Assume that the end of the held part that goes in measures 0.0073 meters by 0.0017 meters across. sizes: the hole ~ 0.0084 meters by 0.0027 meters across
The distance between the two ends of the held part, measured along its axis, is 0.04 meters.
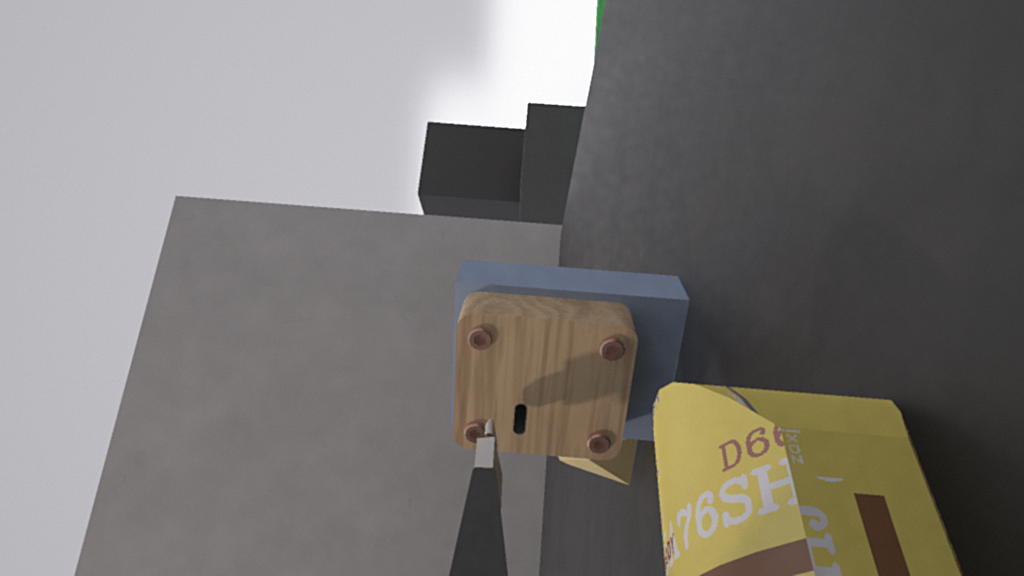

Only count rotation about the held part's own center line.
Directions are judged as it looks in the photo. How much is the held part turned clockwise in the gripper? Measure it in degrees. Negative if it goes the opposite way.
-12

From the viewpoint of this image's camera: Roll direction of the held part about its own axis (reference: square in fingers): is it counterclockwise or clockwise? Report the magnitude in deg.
Counterclockwise, 12°

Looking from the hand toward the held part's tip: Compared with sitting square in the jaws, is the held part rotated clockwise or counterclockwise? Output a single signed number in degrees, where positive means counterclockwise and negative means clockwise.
+12

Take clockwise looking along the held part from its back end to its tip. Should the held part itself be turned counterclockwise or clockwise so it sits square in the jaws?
Clockwise
